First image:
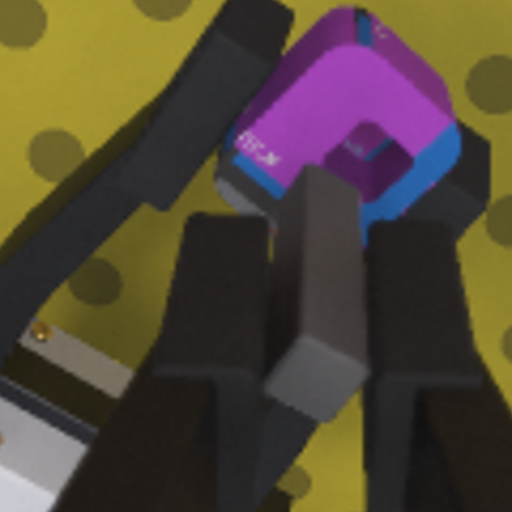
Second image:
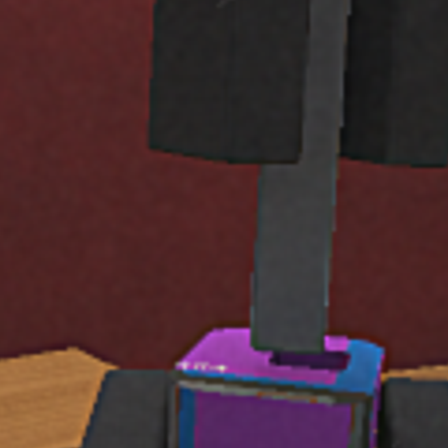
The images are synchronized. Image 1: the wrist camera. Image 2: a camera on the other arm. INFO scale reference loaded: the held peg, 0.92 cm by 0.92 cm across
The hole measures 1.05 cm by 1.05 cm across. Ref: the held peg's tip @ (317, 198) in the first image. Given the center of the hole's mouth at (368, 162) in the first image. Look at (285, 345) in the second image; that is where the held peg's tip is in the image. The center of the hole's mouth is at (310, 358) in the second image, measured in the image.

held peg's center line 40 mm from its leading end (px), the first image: (315, 355)
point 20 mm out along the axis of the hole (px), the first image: (372, 227)
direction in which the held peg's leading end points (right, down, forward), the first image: [0.03, -0.49, 0.87]
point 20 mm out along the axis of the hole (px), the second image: (321, 209)
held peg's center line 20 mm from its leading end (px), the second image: (296, 186)
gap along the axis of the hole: 3.5 mm
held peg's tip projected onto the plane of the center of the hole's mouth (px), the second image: (283, 371)
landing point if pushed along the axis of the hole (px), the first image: (318, 187)
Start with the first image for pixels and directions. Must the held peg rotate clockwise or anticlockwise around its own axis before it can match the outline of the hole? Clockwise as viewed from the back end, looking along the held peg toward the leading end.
clockwise
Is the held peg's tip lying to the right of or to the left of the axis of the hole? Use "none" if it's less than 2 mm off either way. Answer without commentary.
left
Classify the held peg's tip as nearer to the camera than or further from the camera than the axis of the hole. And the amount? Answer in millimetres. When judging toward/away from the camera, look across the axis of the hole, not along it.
further, 3.8 mm
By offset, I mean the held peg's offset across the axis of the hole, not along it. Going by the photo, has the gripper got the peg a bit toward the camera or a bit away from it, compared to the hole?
A bit away from the camera, 3.8 mm.
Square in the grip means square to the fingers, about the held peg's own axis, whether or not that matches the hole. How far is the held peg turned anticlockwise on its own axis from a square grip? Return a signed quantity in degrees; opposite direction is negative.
-31
